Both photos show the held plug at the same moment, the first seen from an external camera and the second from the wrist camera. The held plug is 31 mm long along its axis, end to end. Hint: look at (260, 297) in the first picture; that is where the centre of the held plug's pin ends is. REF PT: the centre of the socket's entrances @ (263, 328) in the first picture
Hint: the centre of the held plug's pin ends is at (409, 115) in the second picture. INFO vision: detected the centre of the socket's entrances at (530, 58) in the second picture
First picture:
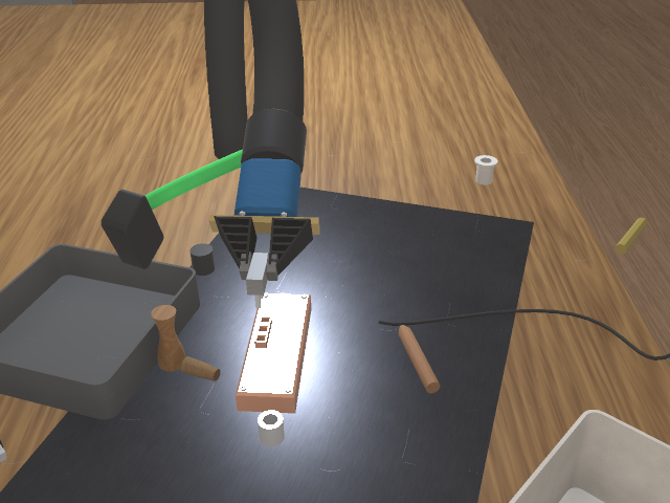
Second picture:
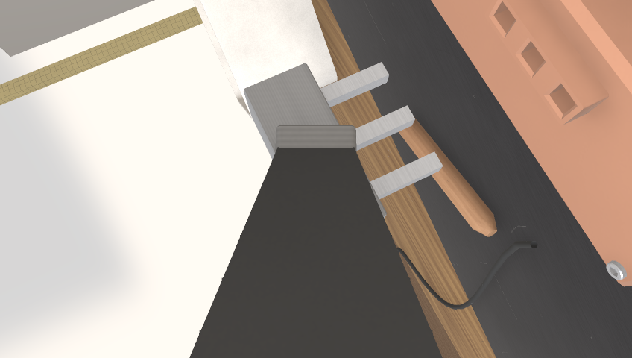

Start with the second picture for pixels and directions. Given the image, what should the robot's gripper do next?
It's lined up and straight, so guide it straight in.
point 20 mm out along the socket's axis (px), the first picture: (261, 309)
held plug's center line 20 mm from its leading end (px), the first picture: (258, 277)
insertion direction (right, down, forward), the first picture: [0.01, 0.83, 0.56]
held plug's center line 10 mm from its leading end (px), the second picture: (369, 133)
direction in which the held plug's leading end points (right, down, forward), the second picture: [0.90, -0.41, 0.13]
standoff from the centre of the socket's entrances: 32.2 mm
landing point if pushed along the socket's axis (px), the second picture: (531, 59)
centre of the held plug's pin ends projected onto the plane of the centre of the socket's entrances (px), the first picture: (263, 328)
